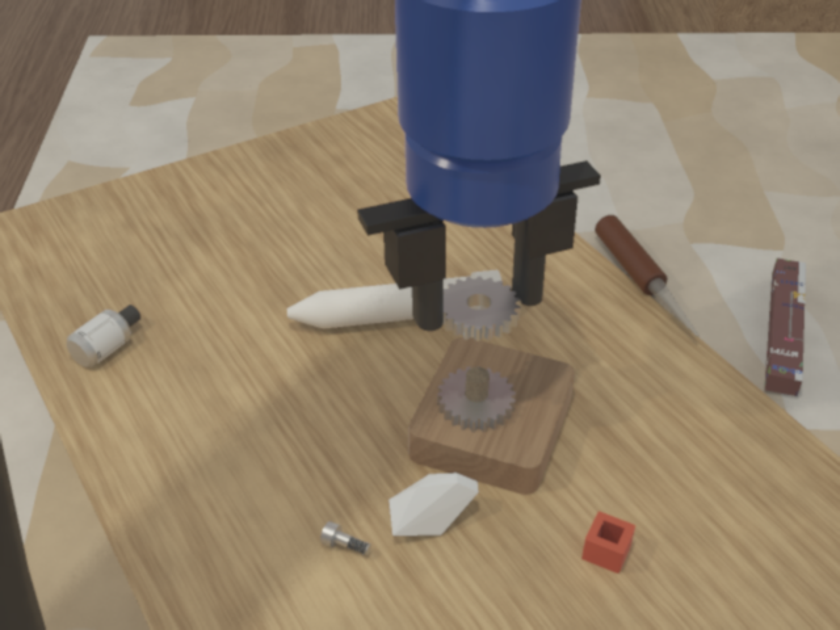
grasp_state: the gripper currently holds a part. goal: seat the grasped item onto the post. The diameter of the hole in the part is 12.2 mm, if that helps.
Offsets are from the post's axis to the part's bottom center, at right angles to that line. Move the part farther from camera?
No

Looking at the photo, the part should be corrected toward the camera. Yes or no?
Yes

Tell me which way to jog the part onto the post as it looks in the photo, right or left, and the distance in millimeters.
Right, 1.6 millimeters
